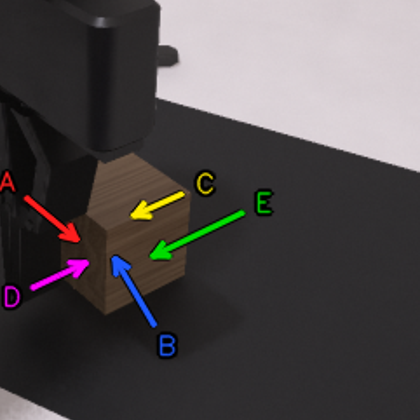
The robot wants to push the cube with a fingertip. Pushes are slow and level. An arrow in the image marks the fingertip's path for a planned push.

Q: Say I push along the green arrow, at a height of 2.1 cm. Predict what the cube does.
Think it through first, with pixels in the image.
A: The push goes from (242, 212) to (153, 255).
In the image, it goes mostly left.
The center of mass is at (115, 228). Projected to the push's height, it's at (114, 233).
The push's line passes below the center of mass.
Pushing left, below the center of mass, turns it clockwise.
Answer: It slides, and turns clockwise by about 35° (seen from above).
